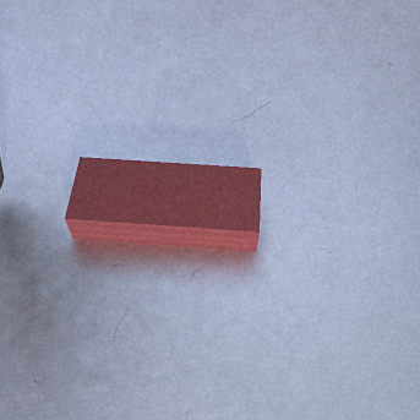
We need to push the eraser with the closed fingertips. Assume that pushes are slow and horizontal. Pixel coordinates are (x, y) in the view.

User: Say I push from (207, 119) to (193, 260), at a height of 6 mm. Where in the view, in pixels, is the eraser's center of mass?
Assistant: (166, 203)

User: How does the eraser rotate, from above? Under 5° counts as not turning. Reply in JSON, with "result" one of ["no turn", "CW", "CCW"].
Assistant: {"result": "CW"}
